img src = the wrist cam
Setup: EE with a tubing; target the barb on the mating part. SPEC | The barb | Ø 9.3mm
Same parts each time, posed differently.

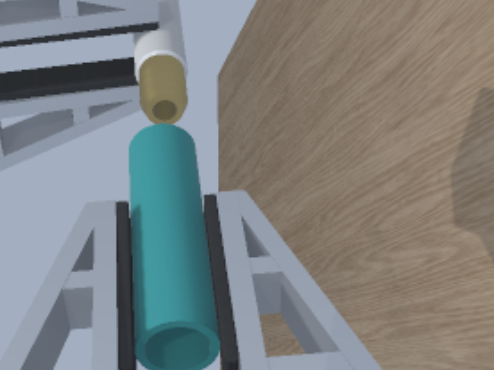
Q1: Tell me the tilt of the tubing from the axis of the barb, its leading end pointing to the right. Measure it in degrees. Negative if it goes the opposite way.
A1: 0
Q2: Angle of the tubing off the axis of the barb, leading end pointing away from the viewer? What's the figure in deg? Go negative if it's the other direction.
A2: 0
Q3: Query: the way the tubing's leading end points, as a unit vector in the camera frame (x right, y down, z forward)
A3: [-0.06, -0.67, 0.74]

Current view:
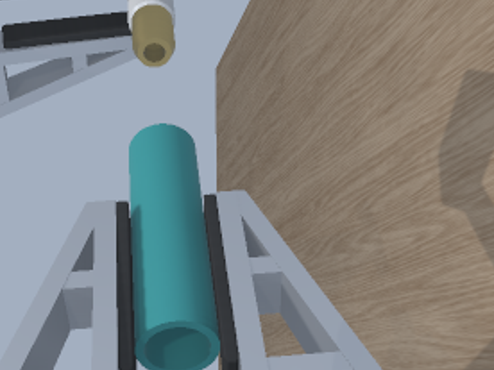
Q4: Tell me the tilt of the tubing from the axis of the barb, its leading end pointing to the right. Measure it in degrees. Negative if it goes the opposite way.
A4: 0
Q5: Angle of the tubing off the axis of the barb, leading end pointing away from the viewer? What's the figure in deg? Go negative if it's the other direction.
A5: 0
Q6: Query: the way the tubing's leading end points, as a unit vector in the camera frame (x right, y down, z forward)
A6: [-0.06, -0.67, 0.74]

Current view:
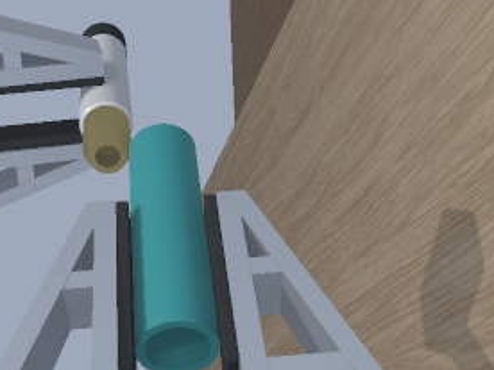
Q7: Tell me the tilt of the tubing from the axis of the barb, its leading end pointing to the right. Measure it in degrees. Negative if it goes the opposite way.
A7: 2
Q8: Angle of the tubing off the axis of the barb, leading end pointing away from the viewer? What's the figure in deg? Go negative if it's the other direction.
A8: -10
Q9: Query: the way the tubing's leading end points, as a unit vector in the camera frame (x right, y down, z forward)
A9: [-0.06, -0.67, 0.74]

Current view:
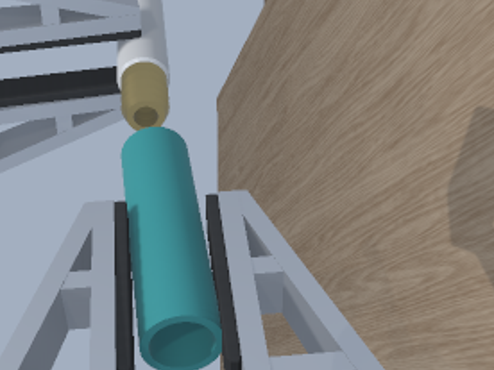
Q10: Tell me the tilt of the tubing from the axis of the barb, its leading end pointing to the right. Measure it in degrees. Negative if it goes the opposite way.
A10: -3
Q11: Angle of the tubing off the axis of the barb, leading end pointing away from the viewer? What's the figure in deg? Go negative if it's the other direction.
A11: 0
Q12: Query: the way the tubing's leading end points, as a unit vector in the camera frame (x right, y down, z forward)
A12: [-0.11, -0.64, 0.76]
